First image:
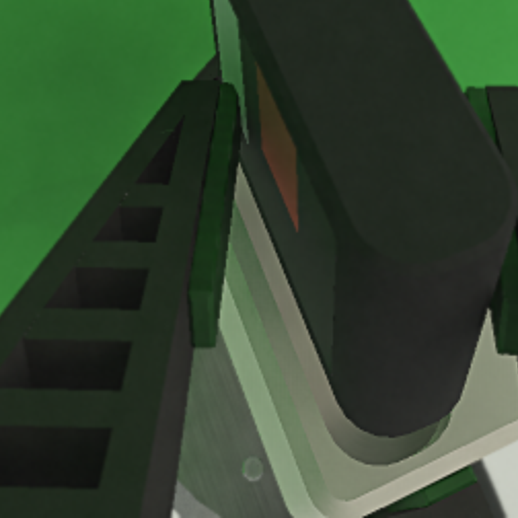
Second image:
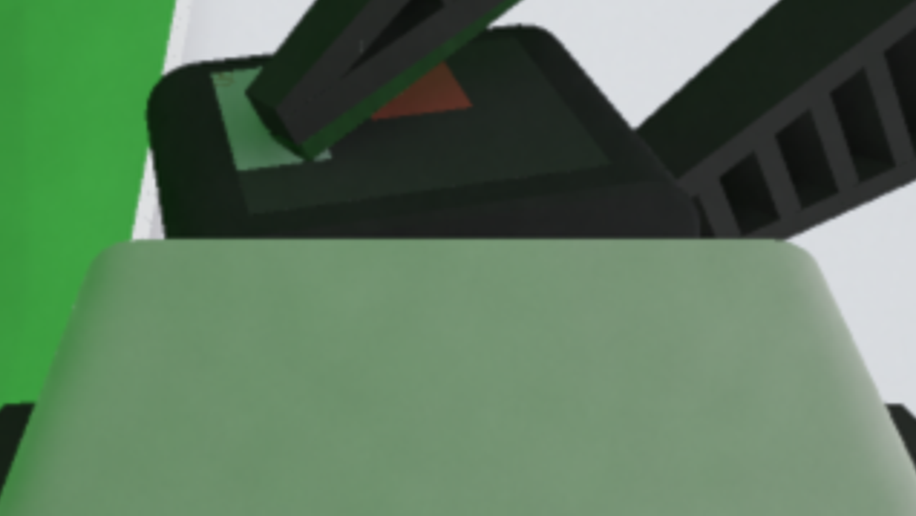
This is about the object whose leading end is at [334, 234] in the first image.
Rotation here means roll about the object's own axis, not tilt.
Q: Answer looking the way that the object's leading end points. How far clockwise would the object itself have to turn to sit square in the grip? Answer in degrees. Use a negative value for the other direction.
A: 23
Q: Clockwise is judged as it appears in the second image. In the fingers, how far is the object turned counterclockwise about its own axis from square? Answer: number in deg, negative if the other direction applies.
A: -23
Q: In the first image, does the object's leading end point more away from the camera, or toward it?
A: Away
